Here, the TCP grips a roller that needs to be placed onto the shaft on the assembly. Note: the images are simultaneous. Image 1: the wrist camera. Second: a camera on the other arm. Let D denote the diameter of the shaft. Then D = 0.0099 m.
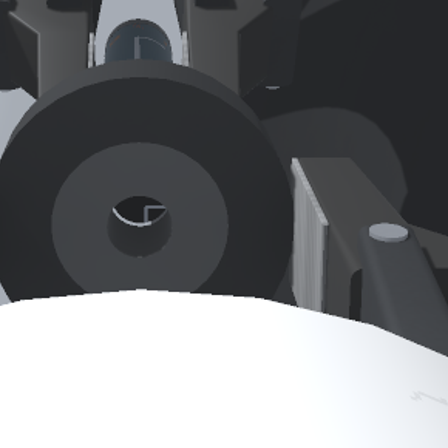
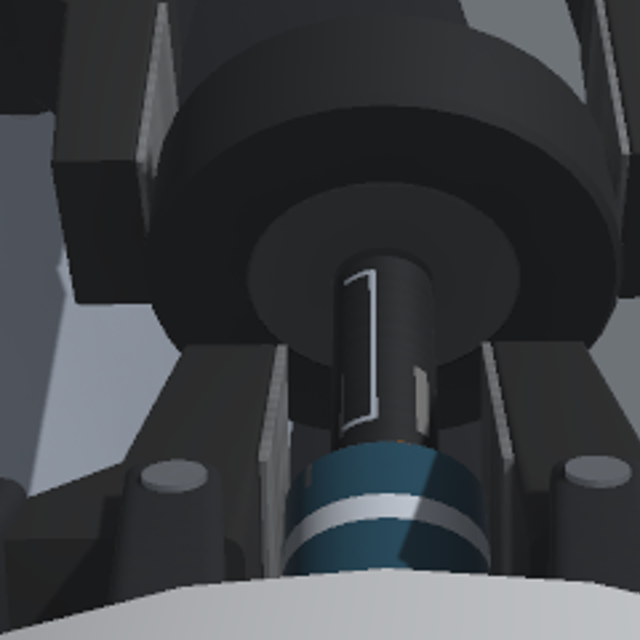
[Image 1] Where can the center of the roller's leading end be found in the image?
[139, 197]

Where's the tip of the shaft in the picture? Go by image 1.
[140, 195]

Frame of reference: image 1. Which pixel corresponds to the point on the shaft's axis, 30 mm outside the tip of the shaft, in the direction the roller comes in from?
[141, 271]

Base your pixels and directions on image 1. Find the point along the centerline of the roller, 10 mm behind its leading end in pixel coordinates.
[139, 220]

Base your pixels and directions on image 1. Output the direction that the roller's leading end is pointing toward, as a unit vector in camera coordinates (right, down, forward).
[0.01, -0.22, 0.97]

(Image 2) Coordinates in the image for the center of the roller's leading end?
[383, 284]

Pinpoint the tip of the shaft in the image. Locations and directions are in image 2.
[382, 291]

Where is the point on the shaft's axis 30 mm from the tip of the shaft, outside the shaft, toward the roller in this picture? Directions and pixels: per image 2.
[380, 101]

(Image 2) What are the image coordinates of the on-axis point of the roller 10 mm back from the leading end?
[383, 216]

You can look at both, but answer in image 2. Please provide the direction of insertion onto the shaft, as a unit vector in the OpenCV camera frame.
[0.00, 0.65, -0.76]

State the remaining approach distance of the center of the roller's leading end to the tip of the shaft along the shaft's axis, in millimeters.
1.0 mm

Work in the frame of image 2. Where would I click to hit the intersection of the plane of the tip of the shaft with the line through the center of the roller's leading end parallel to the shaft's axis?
[383, 291]

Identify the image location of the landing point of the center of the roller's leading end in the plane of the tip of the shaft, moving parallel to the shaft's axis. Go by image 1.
[139, 195]

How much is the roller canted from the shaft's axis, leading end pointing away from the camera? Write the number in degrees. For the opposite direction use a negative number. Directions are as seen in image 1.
0

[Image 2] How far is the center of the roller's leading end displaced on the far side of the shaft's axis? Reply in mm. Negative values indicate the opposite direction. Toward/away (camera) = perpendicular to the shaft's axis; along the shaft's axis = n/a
-0.1
